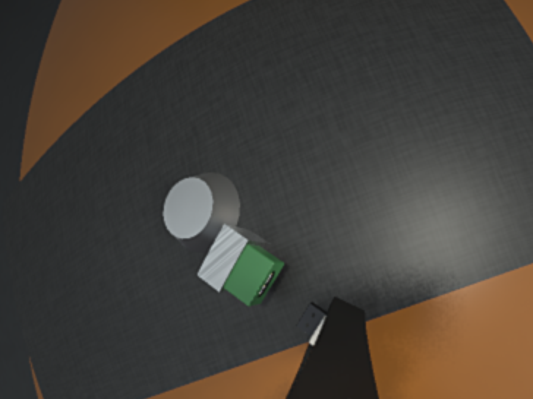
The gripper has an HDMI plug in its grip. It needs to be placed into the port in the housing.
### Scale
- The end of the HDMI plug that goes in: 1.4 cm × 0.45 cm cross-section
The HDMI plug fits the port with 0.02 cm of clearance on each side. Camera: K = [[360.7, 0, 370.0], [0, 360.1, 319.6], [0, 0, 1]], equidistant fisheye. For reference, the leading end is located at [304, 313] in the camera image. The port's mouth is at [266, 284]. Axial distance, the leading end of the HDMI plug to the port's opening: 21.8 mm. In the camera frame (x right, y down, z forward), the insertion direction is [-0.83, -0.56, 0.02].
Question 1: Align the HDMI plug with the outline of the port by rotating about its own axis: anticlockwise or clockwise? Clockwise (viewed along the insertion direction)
clockwise
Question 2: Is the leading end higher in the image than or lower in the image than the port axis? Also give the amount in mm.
0.8 mm lower
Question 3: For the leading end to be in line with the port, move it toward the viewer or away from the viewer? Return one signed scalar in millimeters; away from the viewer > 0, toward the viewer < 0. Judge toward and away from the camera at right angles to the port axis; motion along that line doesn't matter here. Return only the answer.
-2.1
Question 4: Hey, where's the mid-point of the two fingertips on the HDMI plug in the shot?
[335, 327]
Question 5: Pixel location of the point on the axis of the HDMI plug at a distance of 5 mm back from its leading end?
[313, 319]
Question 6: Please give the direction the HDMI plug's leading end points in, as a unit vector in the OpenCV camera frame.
[-0.82, -0.57, -0.05]
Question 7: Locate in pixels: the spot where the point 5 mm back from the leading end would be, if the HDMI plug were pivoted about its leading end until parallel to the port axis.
[313, 319]
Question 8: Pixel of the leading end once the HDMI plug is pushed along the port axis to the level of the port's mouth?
[267, 286]
